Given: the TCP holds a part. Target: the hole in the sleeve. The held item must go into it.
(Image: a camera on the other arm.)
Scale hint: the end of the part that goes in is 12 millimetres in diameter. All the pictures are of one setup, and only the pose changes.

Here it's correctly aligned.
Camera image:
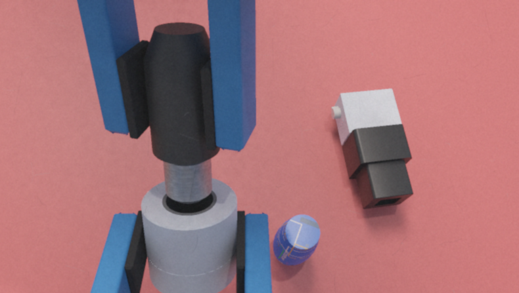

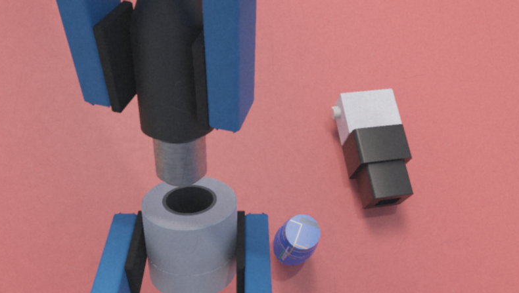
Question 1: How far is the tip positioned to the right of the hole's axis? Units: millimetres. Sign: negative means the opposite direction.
-1.5
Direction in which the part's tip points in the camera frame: [-0.03, 0.87, 0.49]

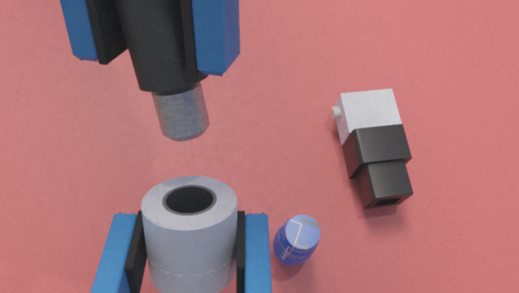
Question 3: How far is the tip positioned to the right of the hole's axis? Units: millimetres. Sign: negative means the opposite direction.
0.5
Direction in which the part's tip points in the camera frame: [0.16, 0.90, 0.41]

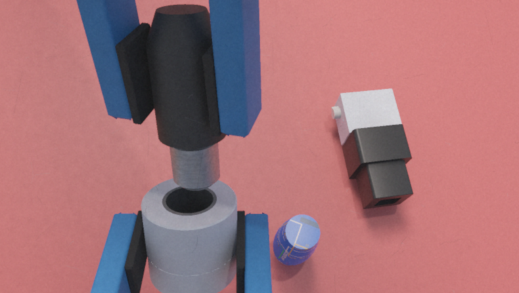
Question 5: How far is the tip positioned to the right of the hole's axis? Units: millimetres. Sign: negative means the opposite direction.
2.2
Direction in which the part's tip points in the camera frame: [0.00, 0.87, 0.49]

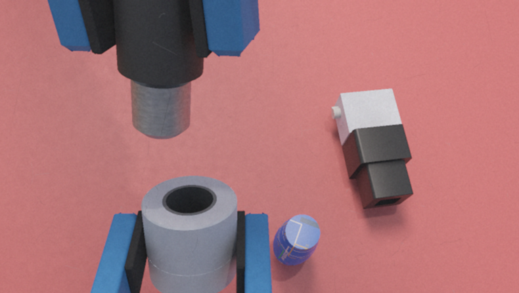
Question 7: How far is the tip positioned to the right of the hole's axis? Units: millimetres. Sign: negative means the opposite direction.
-5.3
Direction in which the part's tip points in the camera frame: [-0.11, 0.84, 0.52]

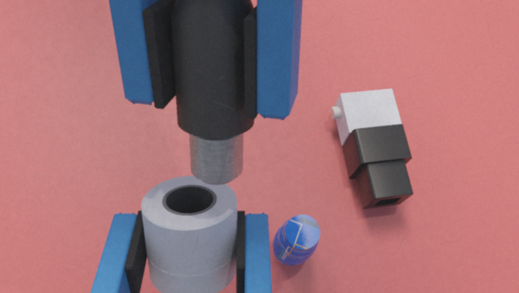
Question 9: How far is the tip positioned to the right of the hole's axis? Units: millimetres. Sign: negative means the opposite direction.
6.9
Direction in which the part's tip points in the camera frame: [-0.04, 0.87, 0.49]

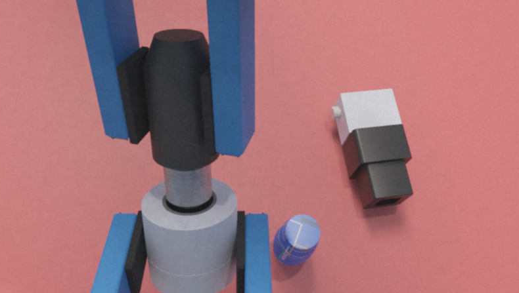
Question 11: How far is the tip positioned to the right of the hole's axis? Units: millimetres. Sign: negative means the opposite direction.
-0.1
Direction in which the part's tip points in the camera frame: [-0.03, 0.87, 0.49]

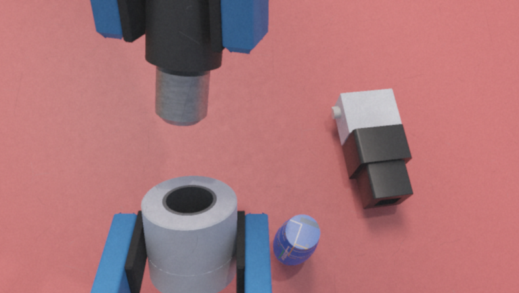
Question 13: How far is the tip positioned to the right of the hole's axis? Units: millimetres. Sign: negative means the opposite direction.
-0.9
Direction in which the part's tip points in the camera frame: [-0.13, 0.89, 0.43]
